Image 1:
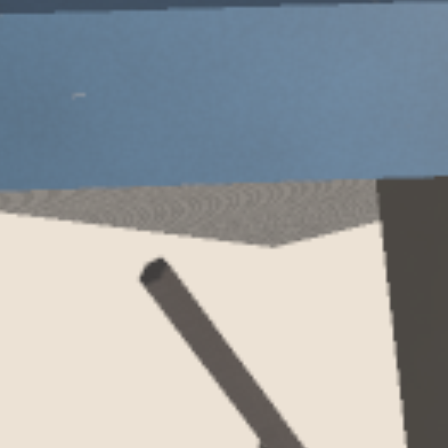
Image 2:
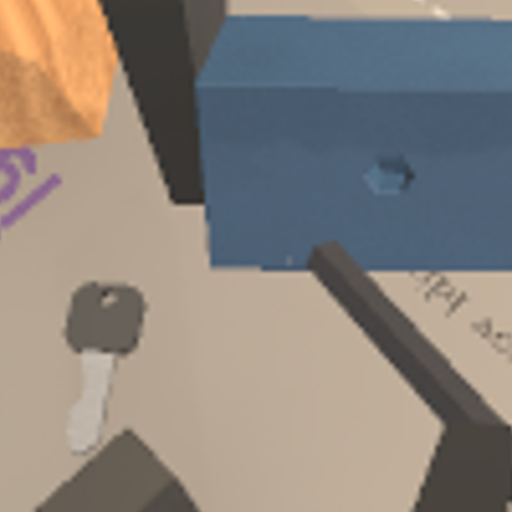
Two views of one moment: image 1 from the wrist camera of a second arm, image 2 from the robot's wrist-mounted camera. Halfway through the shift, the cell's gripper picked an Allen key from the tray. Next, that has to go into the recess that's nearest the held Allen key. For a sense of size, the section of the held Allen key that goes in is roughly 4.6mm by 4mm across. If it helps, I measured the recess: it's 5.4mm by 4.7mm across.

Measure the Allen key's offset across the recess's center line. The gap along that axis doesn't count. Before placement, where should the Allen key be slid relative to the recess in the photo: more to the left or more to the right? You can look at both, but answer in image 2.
It should be slid more to the right.
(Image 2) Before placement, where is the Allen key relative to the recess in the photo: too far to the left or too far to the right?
It's too far to the left.
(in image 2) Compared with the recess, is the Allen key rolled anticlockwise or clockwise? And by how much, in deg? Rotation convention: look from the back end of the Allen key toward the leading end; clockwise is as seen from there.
Can't tell exactly from this view: probably between 4° clockwise and 29° anticlockwise. A closer look or another angle would help.
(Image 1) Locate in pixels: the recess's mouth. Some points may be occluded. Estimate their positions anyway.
[187, 125]
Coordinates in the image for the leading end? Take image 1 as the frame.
[152, 270]
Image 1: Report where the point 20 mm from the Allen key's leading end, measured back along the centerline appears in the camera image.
[231, 375]
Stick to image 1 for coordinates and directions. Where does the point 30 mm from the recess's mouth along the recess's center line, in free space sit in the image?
[194, 323]
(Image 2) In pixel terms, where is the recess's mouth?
[389, 175]
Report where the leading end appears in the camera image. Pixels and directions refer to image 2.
[325, 258]
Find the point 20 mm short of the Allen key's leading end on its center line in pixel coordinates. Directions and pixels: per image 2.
[409, 351]
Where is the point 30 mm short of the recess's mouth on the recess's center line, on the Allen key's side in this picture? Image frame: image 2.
[366, 310]
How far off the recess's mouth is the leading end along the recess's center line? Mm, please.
20.8 mm
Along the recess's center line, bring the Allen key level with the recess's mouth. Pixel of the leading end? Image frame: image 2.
[345, 170]
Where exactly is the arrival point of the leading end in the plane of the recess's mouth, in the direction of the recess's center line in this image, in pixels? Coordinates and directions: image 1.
[146, 129]
